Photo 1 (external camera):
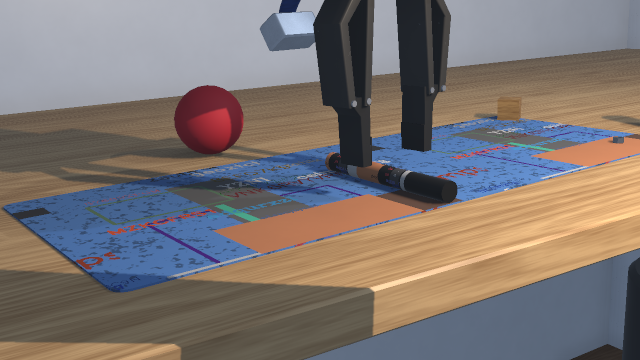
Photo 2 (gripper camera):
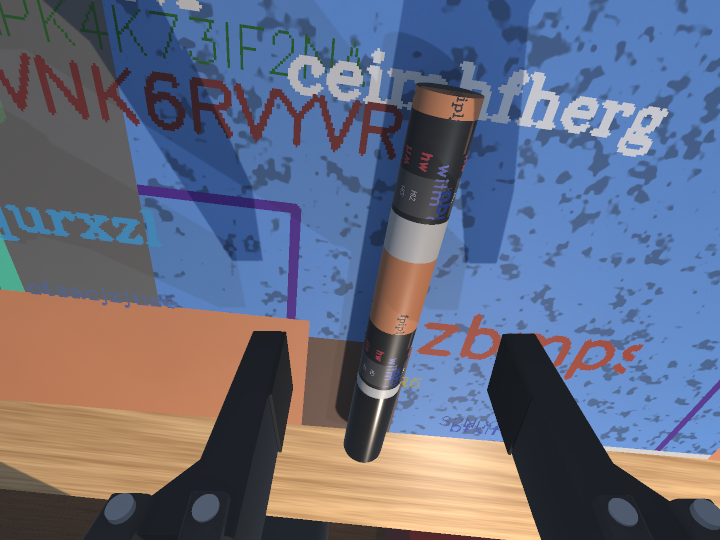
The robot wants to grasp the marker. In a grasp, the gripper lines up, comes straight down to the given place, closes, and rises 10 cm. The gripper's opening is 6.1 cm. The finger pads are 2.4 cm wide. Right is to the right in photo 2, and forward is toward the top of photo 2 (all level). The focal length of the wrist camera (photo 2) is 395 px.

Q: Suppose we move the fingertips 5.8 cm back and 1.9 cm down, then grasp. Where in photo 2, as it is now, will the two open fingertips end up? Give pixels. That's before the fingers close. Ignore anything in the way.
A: (309, 425) and (455, 426)

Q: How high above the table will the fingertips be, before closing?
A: 0.5 cm

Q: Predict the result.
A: It's held firmly, and lifts cleanly.

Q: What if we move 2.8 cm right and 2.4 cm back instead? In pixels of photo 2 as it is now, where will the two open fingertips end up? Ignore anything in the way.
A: (381, 412) and (565, 414)

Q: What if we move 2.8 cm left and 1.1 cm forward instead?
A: (188, 333) and (403, 335)

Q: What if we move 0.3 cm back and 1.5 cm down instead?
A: (297, 334) and (479, 336)

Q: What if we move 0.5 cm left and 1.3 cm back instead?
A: (277, 390) and (469, 392)

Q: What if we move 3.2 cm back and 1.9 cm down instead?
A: (305, 383) and (464, 384)
